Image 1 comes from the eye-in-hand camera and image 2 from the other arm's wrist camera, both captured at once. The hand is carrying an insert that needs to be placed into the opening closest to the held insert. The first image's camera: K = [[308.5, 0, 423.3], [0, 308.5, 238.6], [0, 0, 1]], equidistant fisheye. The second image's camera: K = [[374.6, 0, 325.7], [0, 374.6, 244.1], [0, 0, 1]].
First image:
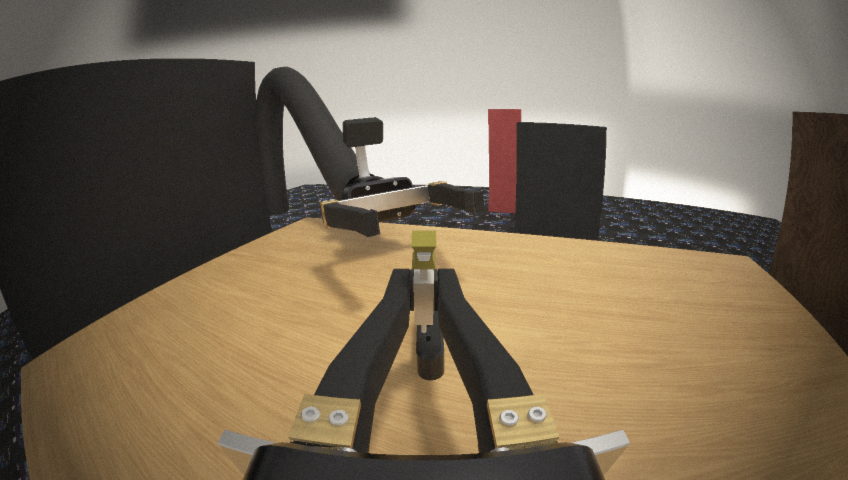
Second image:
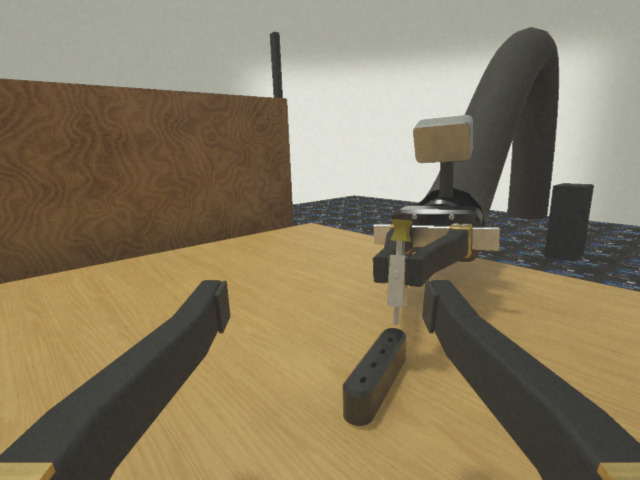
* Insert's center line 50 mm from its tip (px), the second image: [400, 251]
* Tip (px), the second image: [395, 324]

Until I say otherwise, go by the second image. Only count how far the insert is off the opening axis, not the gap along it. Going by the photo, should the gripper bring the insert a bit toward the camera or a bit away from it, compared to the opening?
A bit toward the camera, 2.6 mm.
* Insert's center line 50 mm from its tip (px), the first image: [423, 271]
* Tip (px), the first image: [423, 329]

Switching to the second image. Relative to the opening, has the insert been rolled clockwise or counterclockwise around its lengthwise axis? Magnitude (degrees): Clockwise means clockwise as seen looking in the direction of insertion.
Can't tell exactly from this view: probably between 29° clockwise and 12° counterclockwise. A closer look or another angle would help.
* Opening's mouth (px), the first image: [428, 338]
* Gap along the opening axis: 0.0100 m
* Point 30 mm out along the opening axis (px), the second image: [391, 298]

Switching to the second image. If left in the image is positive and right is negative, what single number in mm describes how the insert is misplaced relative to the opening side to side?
-3.2 mm

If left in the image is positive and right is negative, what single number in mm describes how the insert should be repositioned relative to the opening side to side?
+3.2 mm
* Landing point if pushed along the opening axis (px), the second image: [395, 337]
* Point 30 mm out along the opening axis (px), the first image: [426, 299]

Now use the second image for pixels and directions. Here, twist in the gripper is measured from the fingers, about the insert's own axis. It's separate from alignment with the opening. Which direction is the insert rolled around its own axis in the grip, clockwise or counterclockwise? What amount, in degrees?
Unclear from this view: probably between 25° clockwise and 16° counterclockwise. A closer look or another angle would help.
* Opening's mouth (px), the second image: [390, 339]
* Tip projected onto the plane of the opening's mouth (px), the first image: [424, 341]
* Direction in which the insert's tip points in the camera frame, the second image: [-0.07, 1.00, -0.03]

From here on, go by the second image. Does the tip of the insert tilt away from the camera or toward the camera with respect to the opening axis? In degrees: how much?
Toward, 17°

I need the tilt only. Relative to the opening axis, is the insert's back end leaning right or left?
Right

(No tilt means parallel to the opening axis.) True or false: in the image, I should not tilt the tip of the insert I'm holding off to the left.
True
